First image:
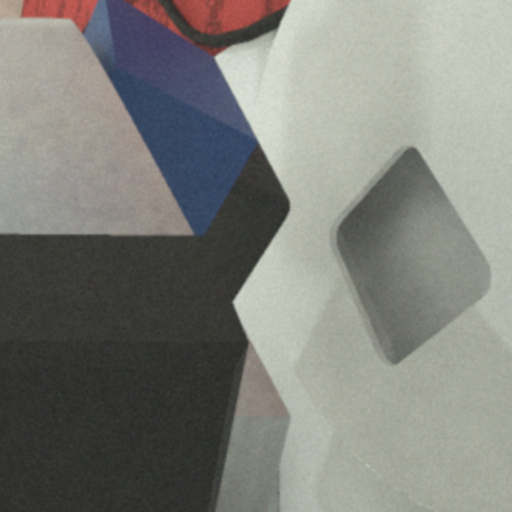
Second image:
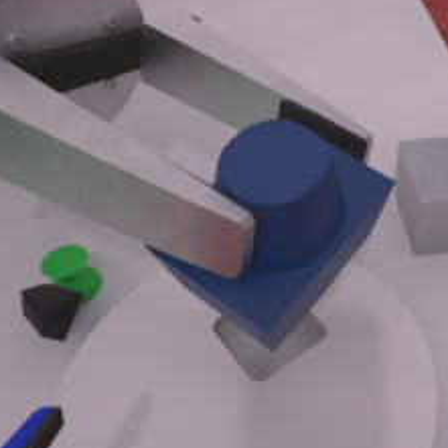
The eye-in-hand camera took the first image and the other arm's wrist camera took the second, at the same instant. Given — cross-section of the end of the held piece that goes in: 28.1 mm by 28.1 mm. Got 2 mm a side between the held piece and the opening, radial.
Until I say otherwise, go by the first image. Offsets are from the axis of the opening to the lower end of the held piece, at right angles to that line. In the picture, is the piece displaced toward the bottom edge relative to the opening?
No
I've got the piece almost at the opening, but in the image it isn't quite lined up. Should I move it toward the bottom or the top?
bottom
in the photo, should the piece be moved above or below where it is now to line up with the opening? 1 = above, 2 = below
2
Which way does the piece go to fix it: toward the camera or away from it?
Toward the camera, 6.6 mm.
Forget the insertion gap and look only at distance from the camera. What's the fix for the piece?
Move it toward the camera.
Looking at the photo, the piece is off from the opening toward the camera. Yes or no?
No
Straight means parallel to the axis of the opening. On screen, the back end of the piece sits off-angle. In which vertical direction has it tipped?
Up
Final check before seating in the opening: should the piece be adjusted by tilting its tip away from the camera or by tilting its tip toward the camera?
It should be adjusted by tilting its tip 2.7° away from the camera.
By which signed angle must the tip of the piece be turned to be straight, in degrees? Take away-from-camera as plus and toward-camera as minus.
+2.7°
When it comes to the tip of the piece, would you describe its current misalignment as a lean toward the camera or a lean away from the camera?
Toward
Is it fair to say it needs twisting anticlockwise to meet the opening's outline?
No
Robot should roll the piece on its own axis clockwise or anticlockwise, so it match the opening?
clockwise
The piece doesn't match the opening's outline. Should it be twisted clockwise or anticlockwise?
clockwise
